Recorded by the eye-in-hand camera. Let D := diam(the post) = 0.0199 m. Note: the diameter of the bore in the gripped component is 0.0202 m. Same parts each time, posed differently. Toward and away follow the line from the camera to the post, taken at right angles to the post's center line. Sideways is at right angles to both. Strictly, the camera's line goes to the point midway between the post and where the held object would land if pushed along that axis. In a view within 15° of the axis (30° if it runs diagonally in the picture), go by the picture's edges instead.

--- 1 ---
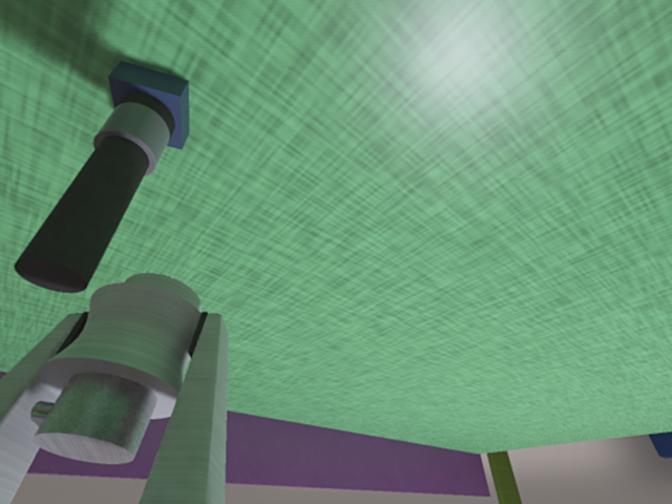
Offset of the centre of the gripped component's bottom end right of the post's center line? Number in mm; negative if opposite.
31.6
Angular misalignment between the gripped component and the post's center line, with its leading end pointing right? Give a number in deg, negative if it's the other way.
8
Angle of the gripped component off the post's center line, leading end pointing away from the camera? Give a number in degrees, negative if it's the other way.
5

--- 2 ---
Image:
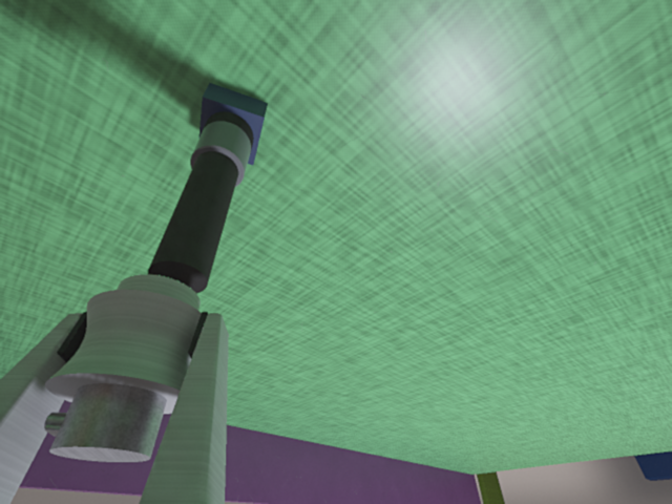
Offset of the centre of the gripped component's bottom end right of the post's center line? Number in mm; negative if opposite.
-3.2
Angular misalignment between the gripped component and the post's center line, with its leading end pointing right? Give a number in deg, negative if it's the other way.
-1
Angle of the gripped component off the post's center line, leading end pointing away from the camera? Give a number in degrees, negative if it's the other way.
-1

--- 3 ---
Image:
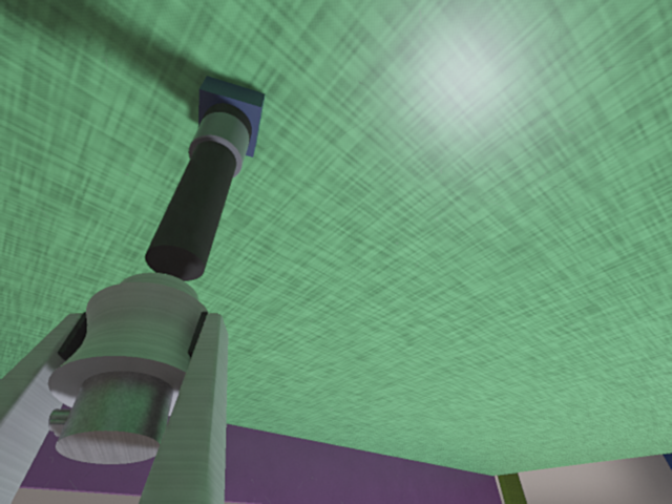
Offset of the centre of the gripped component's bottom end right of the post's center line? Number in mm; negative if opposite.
-0.8
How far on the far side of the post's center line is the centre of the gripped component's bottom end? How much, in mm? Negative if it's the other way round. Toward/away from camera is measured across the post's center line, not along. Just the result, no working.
5.3
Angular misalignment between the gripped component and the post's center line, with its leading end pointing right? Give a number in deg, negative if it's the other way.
-3
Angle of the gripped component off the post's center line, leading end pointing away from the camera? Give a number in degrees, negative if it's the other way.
8

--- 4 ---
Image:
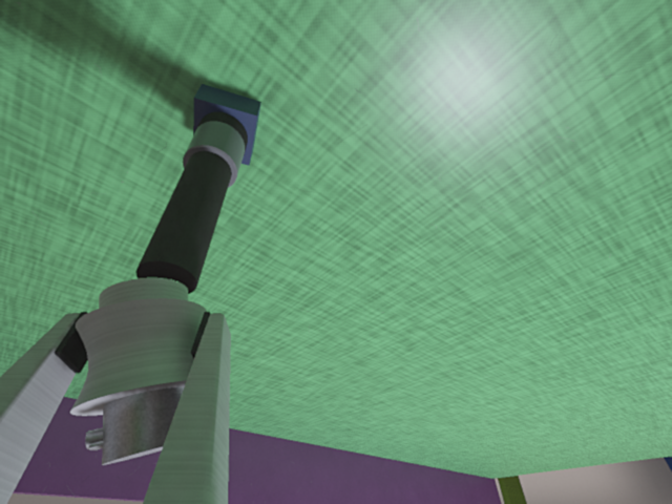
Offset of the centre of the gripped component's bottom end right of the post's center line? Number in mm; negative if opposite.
-4.3
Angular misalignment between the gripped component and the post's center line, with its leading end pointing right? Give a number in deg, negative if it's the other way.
-21
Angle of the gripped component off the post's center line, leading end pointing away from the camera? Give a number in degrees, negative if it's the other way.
-5

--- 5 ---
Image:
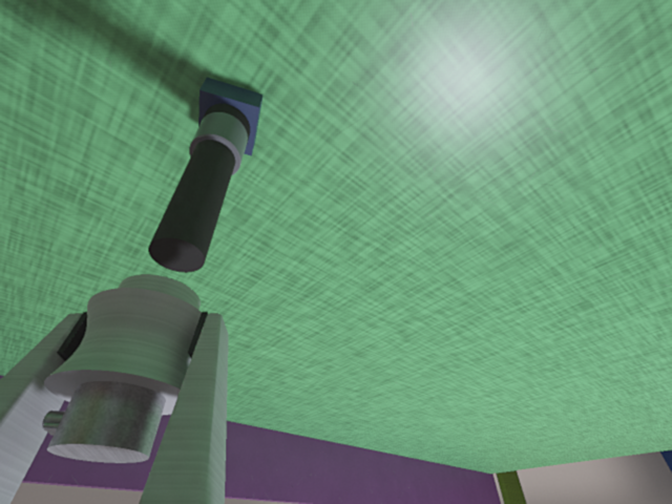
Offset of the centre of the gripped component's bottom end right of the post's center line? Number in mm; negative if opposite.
0.0
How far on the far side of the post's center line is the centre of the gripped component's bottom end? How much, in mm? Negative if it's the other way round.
0.0
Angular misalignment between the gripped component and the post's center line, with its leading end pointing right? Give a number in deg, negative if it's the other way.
0
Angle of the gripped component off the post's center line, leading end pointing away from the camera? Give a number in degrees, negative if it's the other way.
0

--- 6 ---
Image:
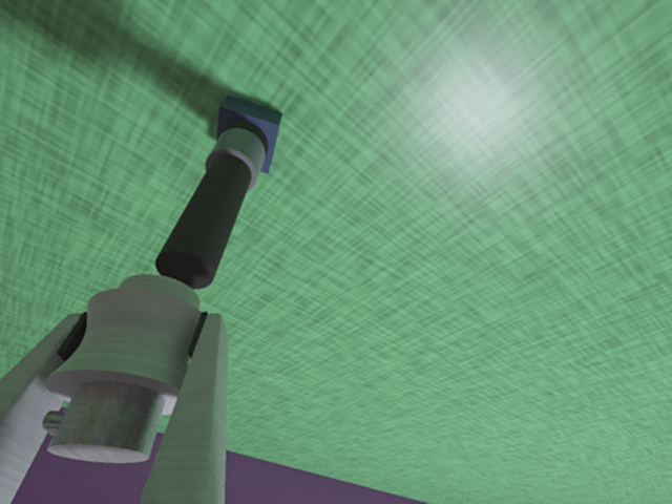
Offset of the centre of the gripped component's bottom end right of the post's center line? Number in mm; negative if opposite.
-3.2
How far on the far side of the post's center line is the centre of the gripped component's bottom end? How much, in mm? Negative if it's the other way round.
6.0
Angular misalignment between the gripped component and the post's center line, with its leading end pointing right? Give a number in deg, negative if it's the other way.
-5
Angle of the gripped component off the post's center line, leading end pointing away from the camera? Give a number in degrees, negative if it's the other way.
-2

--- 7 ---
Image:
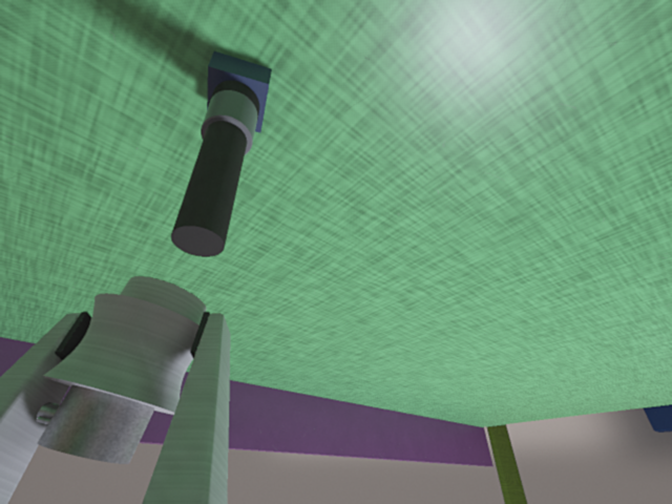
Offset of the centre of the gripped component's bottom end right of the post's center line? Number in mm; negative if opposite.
-4.4
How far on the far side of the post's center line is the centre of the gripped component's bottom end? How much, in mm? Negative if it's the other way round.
-2.9
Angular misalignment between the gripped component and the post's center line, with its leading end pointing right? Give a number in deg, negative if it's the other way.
10
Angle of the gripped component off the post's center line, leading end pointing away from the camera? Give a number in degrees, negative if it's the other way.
-7

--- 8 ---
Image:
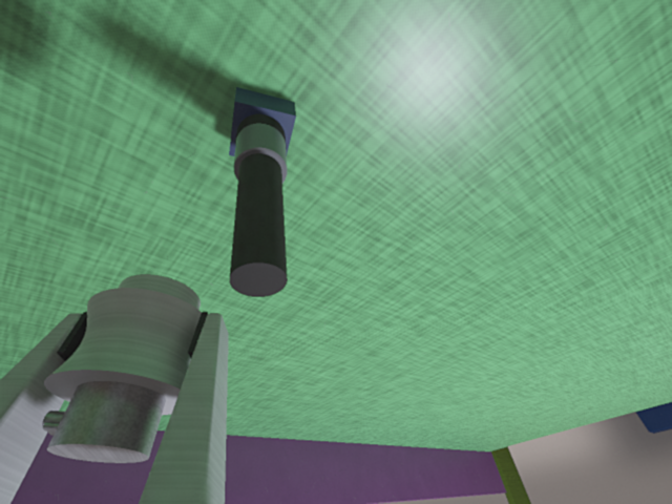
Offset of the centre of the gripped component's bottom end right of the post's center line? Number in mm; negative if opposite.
-30.6
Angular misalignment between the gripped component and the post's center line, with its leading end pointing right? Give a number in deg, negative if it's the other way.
7
